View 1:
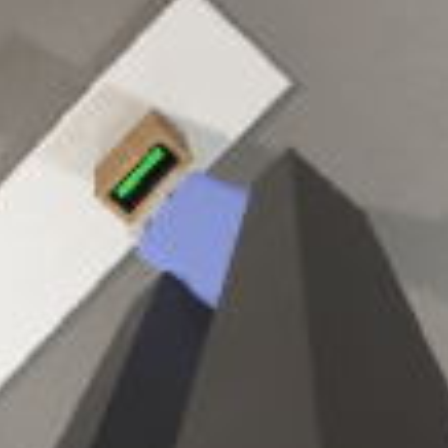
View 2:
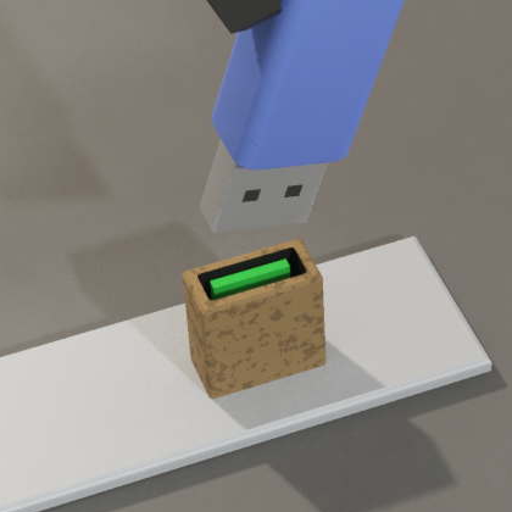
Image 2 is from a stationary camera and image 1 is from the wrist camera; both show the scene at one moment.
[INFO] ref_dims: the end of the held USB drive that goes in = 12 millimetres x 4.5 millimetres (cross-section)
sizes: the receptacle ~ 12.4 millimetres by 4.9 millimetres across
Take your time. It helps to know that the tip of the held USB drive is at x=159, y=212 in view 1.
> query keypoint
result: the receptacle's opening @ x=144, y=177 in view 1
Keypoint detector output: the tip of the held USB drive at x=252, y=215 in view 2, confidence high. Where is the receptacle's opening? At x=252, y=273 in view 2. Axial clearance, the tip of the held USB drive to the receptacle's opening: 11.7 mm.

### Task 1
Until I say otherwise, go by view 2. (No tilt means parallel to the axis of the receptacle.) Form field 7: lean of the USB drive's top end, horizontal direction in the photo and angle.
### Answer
Right, 17°
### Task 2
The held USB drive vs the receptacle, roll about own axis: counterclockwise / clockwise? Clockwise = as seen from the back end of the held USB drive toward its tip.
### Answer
counterclockwise
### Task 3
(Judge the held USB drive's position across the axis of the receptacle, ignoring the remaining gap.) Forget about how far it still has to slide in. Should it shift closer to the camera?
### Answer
No
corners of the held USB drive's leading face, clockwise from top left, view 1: x=171, y=170, x=194, y=188, x=146, y=253, x=123, y=236
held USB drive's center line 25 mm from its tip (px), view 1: x=221, y=245
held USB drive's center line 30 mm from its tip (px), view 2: x=321, y=13
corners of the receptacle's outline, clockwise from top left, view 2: x=196, y=274, x=293, y=246, x=308, y=272, x=209, y=301
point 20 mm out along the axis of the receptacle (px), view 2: x=243, y=147
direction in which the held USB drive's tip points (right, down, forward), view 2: [-0.26, 0.69, 0.67]
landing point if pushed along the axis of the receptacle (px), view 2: x=257, y=287
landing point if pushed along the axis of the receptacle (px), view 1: x=154, y=188
